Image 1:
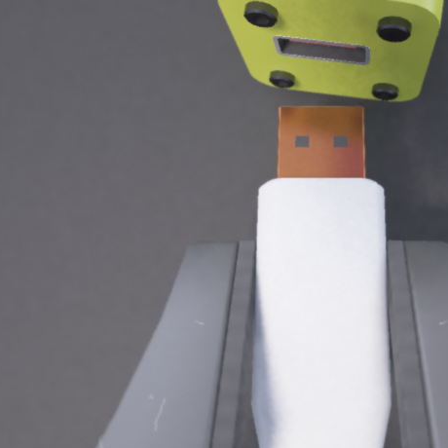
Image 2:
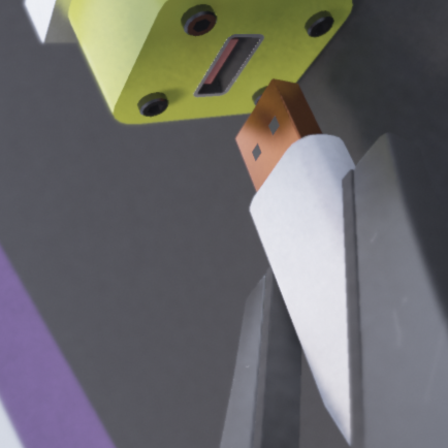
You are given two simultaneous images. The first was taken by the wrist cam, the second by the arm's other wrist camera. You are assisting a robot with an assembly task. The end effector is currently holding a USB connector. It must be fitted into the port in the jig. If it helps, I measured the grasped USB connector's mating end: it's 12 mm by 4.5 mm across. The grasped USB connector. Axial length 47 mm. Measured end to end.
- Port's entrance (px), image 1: (322, 50)
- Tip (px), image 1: (321, 114)
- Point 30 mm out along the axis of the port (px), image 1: (291, 257)
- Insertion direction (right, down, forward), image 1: [0.15, -0.99, 0.06]
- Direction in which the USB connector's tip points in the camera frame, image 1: [0.00, -0.96, 0.29]
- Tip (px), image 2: (265, 111)
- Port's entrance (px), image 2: (227, 66)
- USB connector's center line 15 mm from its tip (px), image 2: (302, 193)
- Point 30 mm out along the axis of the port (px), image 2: (321, 247)
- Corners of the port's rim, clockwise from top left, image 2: (231, 36), (261, 37), (223, 92), (196, 94)
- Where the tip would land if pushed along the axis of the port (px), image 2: (239, 61)
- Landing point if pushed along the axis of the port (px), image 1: (330, 56)

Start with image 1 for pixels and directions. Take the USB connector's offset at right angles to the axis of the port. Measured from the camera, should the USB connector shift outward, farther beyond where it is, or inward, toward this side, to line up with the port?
Inward

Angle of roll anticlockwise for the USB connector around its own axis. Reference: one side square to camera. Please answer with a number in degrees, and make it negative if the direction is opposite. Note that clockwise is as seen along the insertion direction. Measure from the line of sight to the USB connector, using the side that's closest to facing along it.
0

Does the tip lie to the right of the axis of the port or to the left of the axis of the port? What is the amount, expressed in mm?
1.2 mm right

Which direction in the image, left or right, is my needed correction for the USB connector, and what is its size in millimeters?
Left, 1.2 mm

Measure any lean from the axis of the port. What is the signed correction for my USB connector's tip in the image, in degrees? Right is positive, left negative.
7°

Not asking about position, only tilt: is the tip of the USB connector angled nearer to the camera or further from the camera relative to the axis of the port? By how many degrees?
14° further

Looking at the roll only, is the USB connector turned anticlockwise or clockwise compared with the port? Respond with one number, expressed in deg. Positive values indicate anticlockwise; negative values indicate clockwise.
-2

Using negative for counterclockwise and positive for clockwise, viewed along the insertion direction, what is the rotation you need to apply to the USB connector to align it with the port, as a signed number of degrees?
-2°
